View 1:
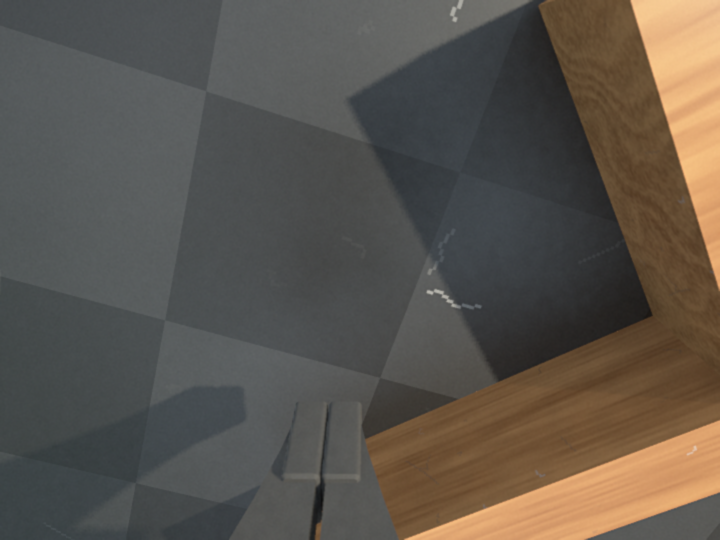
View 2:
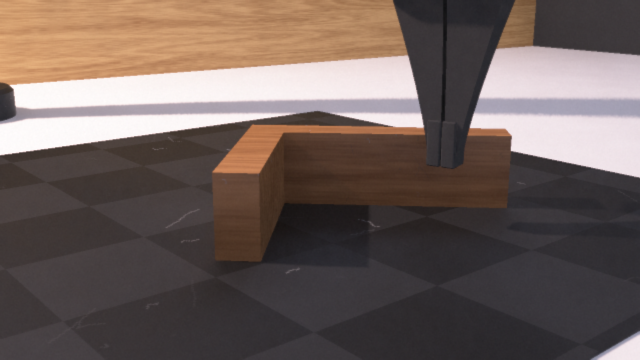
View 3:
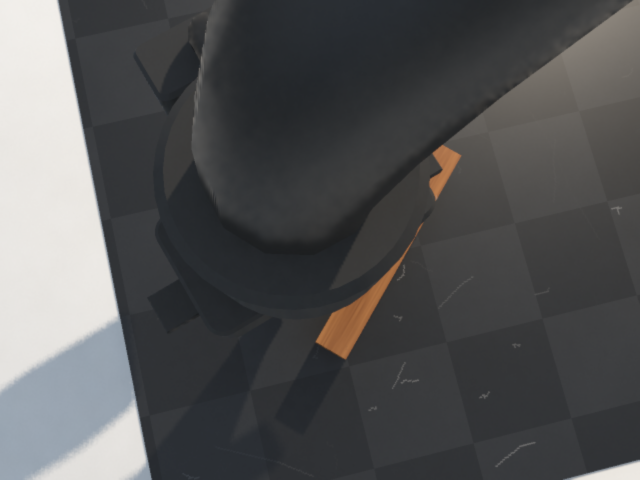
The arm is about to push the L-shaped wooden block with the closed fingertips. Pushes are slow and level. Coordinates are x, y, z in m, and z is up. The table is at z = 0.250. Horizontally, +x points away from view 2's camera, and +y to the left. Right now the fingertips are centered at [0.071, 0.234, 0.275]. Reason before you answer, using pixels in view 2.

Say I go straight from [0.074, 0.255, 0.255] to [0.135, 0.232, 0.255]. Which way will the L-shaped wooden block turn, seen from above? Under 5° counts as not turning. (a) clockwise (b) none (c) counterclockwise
Center of mass: [332, 174]
Path: [388, 211] to [425, 173]
Looking along the push, its line passes 0.027 m right of the center of mass.
Pushing on the right turns it counterclockwise.
Answer: c
